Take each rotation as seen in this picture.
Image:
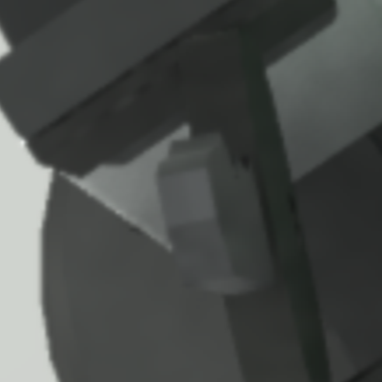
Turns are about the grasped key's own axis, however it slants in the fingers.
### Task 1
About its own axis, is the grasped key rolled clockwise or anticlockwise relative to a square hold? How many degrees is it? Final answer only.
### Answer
23 deg clockwise
